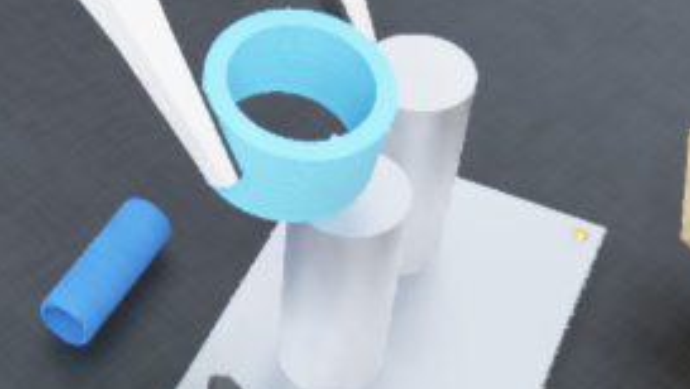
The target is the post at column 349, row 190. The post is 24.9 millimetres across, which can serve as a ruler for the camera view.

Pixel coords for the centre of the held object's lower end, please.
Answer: [284, 146]
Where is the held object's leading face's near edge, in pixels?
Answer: [274, 220]
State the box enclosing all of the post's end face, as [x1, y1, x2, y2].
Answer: [288, 146, 411, 236]
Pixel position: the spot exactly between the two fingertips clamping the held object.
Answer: [301, 127]
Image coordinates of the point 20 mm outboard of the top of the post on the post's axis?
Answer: [358, 121]
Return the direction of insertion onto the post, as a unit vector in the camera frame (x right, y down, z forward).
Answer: [0.05, 0.68, 0.73]
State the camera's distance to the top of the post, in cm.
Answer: 26.9 cm
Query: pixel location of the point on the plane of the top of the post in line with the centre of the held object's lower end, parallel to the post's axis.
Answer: [281, 184]
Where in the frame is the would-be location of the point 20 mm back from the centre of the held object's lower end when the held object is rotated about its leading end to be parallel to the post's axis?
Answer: [289, 72]
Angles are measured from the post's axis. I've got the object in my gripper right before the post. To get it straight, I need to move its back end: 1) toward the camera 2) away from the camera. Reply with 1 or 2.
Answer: 2
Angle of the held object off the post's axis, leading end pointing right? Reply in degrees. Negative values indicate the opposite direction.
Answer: -7
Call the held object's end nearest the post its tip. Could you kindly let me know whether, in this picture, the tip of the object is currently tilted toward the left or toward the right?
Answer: The tip is tilted toward the left.
